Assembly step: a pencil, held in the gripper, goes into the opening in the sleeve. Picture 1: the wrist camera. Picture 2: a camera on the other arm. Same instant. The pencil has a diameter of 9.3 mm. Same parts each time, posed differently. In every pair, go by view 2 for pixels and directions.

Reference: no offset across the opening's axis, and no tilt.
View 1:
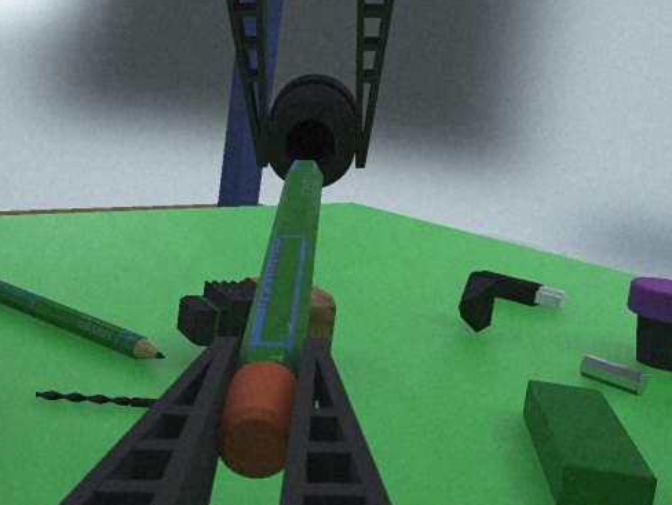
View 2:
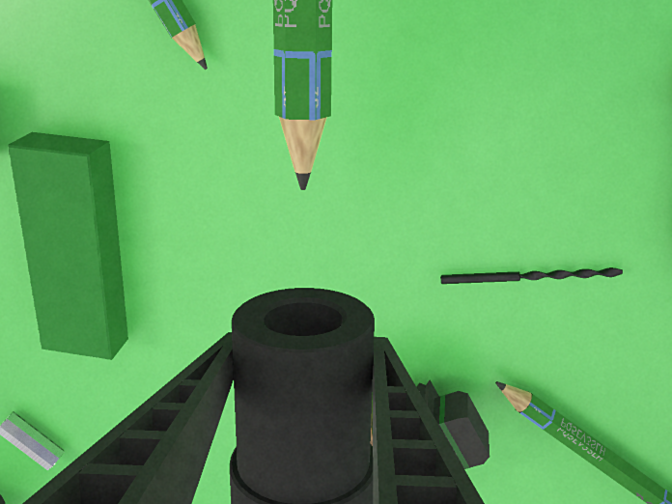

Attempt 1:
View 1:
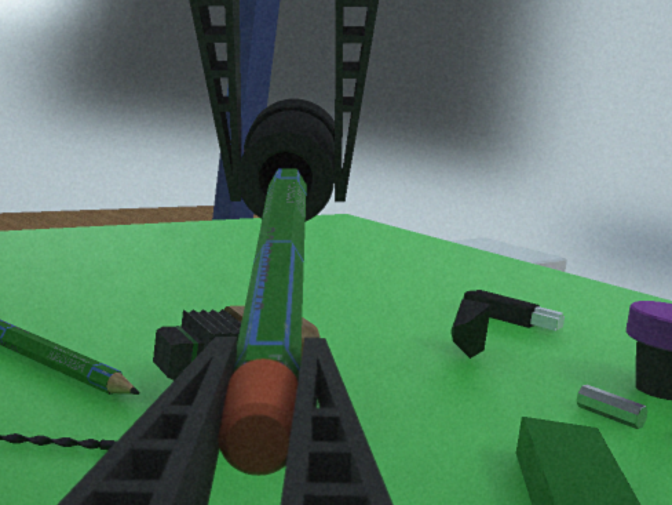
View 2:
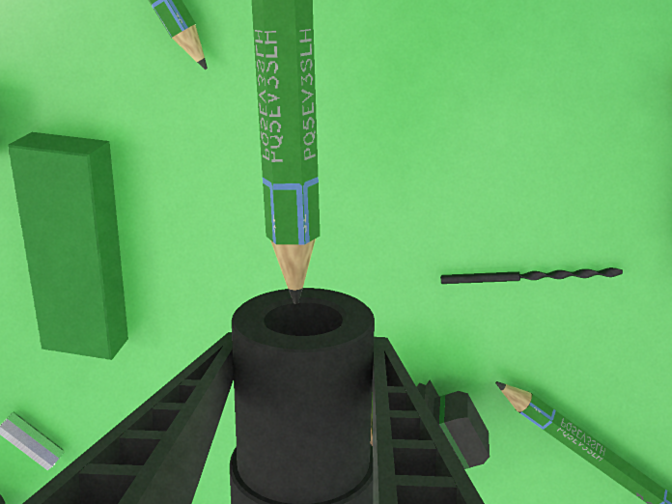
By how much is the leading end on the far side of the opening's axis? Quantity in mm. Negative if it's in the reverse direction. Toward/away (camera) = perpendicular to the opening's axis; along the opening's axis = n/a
-2.1
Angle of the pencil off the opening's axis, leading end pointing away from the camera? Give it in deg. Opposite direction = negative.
1
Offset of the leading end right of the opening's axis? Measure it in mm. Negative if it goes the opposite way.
-1.3
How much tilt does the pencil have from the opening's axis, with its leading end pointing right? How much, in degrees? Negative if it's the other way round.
2
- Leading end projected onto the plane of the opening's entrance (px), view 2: (296, 320)
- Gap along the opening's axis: 3.5 mm

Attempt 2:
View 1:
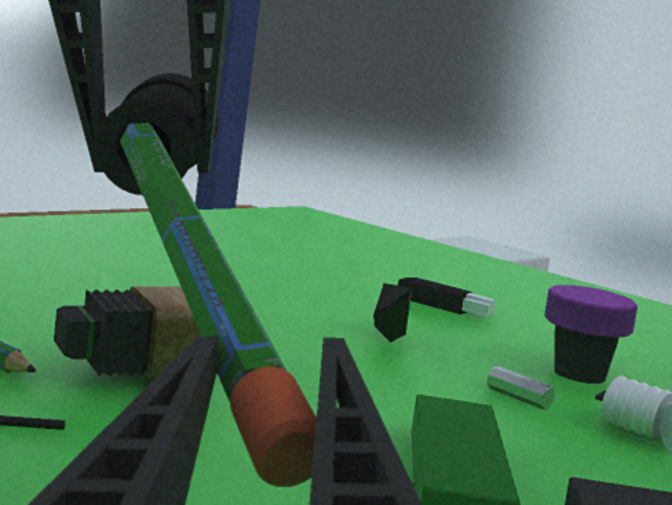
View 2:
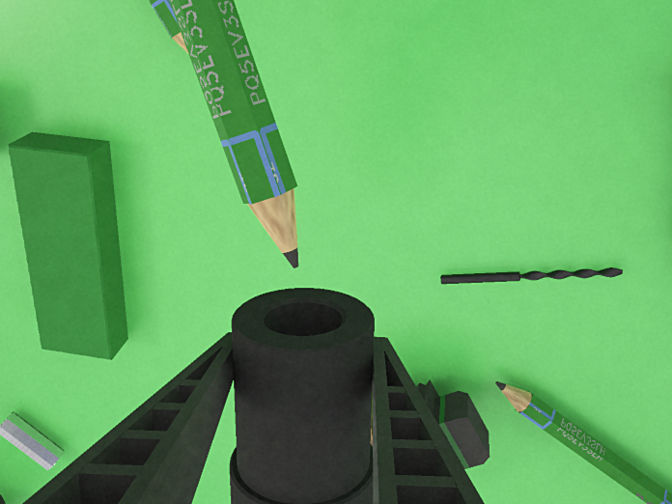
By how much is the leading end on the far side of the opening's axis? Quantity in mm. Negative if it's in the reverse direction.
-8.8
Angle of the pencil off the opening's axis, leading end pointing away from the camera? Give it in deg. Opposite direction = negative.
-8
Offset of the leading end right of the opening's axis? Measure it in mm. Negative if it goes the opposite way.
-1.2
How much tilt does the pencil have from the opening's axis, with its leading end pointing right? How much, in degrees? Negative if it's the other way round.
19
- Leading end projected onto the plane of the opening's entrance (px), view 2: (296, 338)
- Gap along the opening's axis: 13.0 mm

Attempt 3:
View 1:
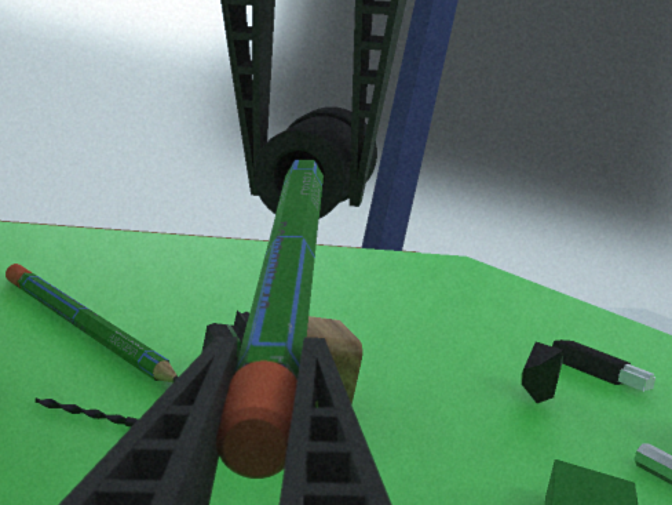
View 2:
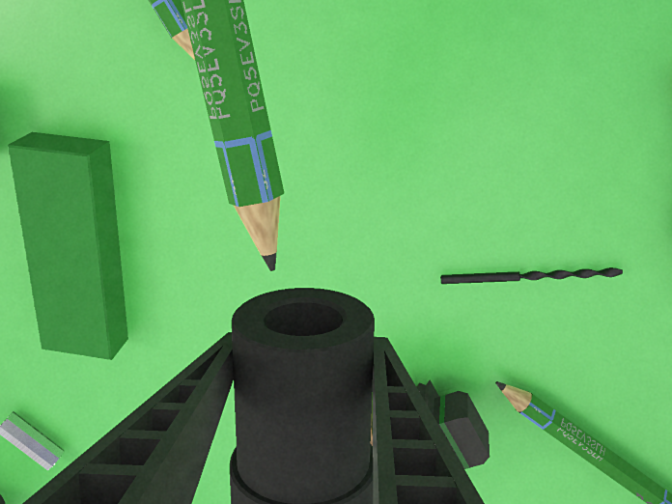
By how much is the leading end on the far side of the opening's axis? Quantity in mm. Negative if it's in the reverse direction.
-5.2
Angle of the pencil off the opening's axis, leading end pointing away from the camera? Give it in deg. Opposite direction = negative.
-4
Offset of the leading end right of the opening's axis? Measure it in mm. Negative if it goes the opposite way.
-5.3
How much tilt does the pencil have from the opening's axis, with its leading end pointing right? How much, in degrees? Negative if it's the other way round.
11
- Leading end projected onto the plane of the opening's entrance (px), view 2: (273, 329)
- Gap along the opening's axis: 11.1 mm

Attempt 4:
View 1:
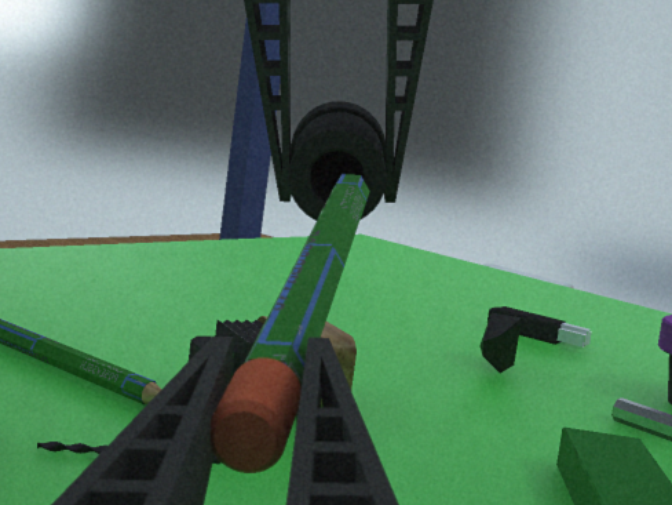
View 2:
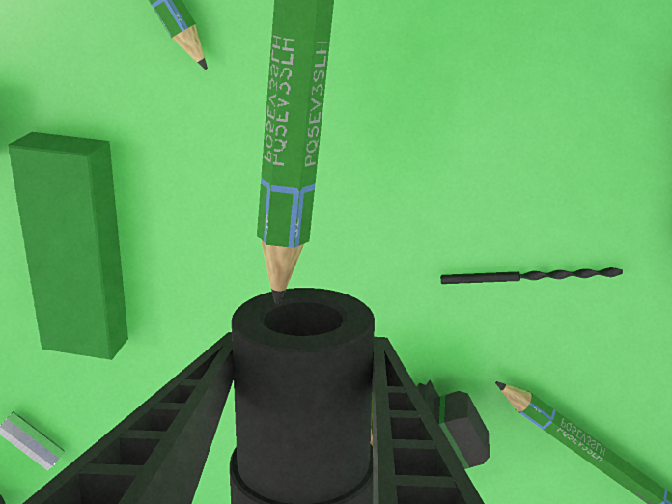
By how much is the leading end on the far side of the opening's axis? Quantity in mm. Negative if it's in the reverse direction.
0.6
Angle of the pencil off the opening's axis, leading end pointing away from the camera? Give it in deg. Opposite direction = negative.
1
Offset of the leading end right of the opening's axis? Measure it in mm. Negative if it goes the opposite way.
-4.7
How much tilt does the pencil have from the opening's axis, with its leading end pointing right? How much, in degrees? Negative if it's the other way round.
-5
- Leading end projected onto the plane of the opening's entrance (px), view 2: (277, 314)
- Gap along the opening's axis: 2.2 mm

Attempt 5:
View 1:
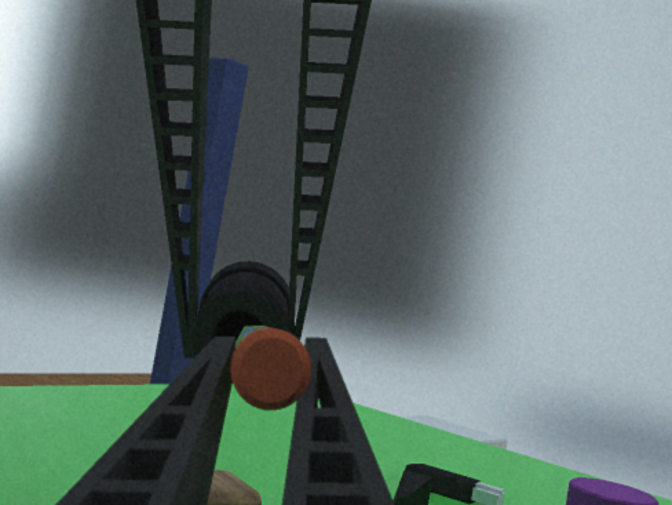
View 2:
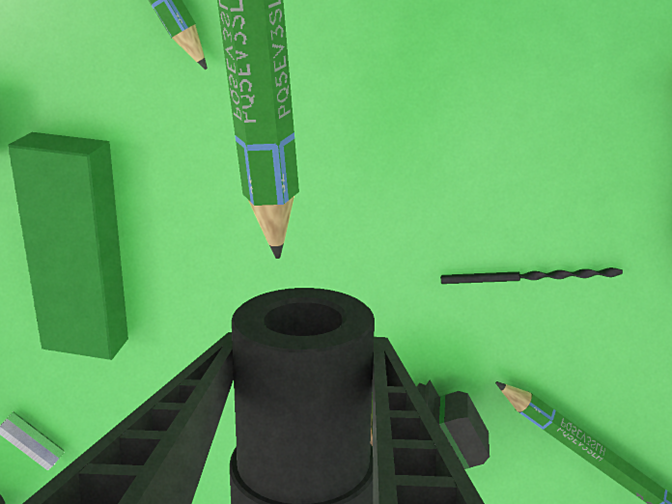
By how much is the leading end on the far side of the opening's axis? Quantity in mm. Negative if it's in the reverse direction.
-1.5
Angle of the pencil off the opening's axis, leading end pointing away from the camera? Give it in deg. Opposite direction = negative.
12
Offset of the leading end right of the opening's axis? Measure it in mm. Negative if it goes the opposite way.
-4.4
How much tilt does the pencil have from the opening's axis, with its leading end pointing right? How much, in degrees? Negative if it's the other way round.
4
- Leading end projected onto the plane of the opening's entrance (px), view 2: (278, 319)
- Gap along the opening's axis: 12.0 mm
